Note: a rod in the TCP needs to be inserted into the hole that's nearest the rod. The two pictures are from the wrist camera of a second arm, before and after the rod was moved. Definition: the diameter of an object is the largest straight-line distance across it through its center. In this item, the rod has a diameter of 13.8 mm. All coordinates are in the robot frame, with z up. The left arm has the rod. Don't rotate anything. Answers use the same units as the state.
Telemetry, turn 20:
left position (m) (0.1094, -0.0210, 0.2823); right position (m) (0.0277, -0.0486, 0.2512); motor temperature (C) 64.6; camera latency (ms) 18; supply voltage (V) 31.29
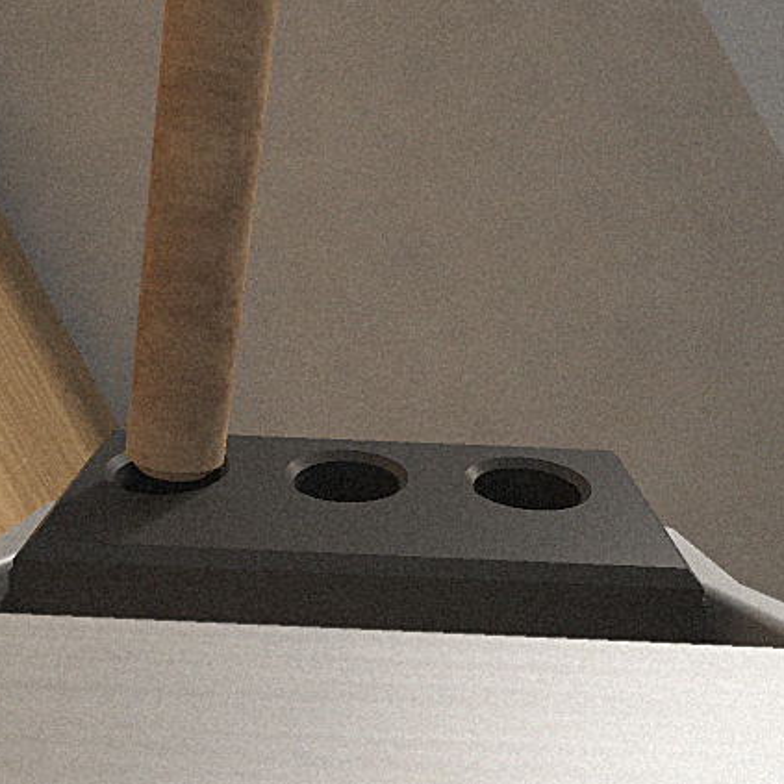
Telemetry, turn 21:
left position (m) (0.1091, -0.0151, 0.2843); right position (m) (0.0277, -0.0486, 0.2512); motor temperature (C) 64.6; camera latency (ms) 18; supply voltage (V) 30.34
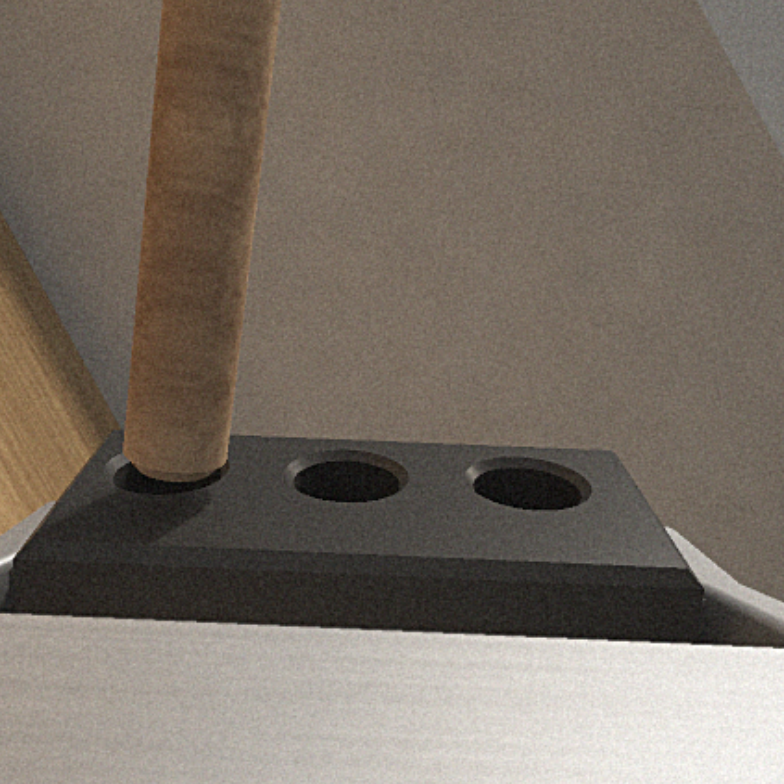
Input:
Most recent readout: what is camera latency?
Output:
18 ms
